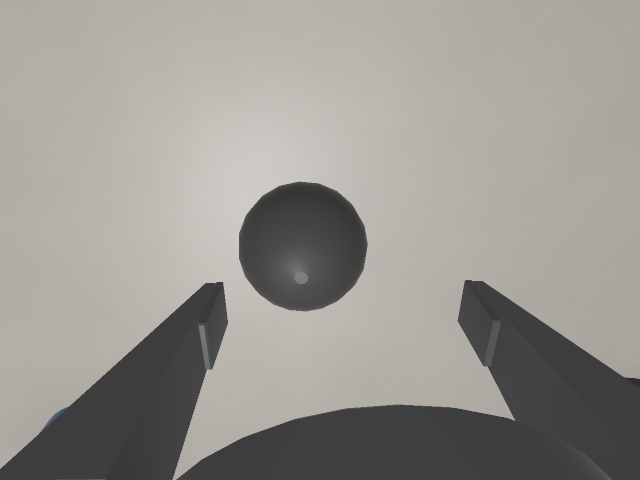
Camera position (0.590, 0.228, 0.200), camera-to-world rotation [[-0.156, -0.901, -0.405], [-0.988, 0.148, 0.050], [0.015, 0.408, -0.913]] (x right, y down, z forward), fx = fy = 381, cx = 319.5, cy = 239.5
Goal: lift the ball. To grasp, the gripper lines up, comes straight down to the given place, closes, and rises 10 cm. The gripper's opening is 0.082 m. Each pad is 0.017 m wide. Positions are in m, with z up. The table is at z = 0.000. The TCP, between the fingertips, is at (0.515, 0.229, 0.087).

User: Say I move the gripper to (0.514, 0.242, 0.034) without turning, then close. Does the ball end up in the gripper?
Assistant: Yes

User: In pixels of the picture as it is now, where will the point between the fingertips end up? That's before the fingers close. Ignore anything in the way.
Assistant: (310, 246)

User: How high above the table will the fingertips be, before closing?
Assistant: 0.034 m

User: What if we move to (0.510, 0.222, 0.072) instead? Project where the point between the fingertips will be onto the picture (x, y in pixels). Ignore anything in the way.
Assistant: (360, 290)

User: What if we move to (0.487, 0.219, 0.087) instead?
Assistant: (379, 360)
